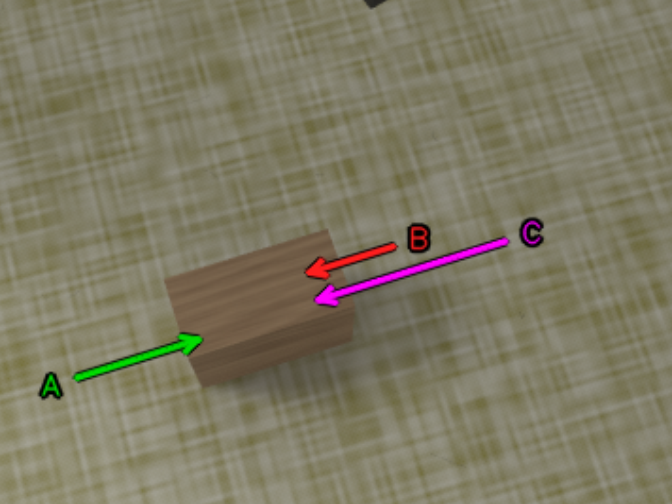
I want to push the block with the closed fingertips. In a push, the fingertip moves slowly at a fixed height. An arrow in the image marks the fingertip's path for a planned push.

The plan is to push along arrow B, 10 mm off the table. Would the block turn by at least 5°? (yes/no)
yes

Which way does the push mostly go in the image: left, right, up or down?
left

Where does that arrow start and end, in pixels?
From [393, 246] to [309, 272]
